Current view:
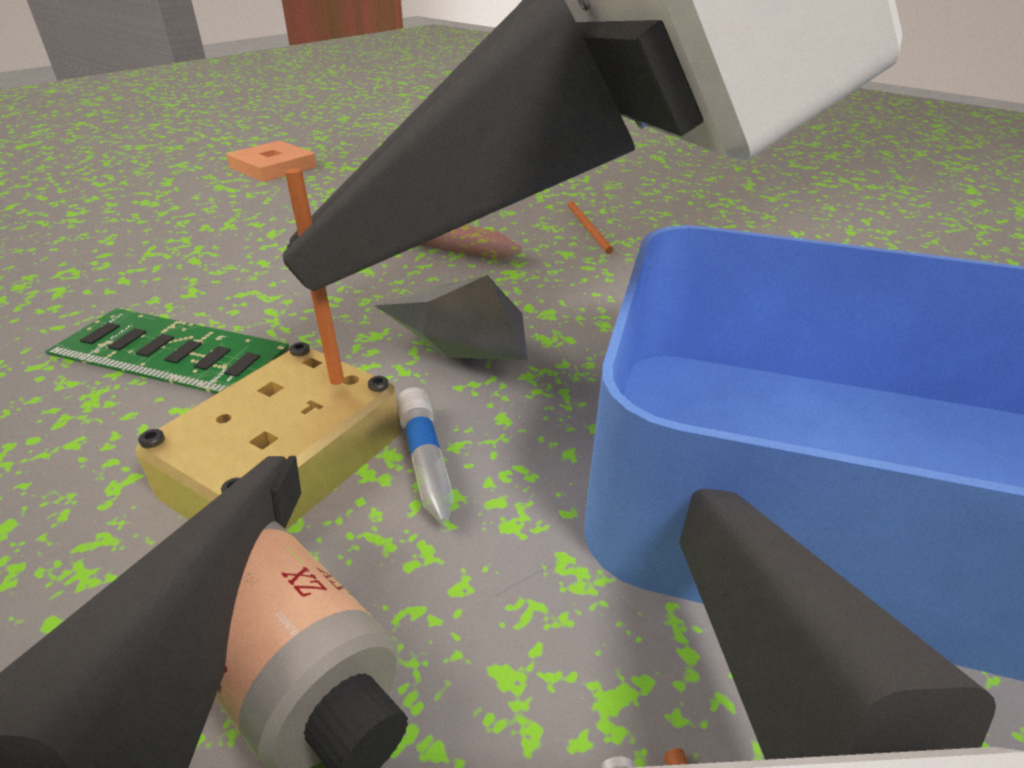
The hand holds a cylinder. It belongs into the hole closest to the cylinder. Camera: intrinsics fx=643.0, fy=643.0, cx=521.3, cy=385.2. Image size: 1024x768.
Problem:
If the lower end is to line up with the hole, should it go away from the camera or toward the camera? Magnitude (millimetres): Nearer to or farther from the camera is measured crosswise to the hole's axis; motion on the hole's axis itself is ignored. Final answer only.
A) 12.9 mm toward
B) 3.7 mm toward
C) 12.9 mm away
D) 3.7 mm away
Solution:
D
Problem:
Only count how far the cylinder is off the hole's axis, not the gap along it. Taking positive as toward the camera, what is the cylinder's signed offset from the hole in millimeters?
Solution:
+3.7 mm
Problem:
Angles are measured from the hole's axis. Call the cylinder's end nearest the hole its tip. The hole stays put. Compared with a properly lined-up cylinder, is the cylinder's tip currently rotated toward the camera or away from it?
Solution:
The tip is rotated 8° toward the camera.
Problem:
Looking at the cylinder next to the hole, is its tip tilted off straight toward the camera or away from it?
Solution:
Its tip is tilted off toward the camera.
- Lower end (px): (337, 382)
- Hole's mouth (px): (350, 380)
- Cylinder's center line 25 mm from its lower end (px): (322, 312)
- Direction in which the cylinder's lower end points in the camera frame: [0.04, 0.87, 0.49]
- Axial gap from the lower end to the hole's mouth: 2.7 mm
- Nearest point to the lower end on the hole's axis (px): (349, 373)
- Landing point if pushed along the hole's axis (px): (338, 388)
